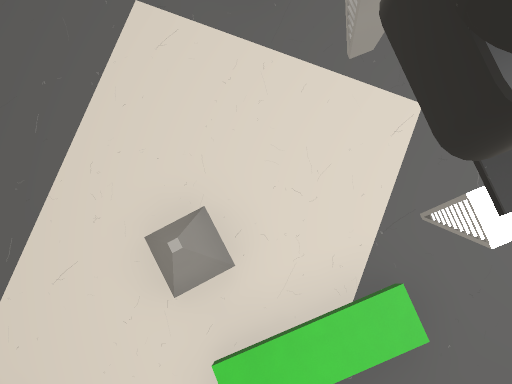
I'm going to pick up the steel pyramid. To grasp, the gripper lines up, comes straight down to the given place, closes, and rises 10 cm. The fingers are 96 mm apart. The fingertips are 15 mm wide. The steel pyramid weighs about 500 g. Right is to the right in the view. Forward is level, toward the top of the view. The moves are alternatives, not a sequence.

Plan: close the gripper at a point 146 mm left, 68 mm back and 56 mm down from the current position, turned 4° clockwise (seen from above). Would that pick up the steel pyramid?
No

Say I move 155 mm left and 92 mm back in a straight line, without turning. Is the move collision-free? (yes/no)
yes
